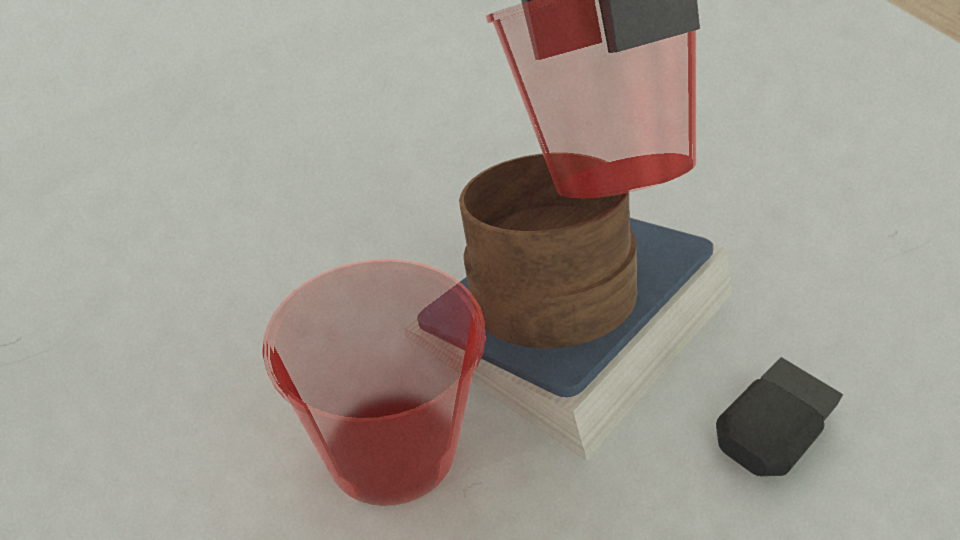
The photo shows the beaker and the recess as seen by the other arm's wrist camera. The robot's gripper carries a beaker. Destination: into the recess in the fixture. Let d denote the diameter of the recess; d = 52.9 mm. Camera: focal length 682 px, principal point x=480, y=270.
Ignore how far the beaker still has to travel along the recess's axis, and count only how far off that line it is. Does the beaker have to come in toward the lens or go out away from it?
out

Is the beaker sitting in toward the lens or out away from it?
in

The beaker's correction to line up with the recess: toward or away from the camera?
Away

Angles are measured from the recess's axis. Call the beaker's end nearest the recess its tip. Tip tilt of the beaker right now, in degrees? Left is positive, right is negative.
-7.9°

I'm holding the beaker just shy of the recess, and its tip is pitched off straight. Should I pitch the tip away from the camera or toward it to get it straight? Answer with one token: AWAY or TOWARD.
AWAY

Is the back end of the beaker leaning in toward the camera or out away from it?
away

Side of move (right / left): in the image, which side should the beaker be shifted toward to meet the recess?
Left

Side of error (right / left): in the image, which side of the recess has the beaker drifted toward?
Right

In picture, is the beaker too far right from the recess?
Yes
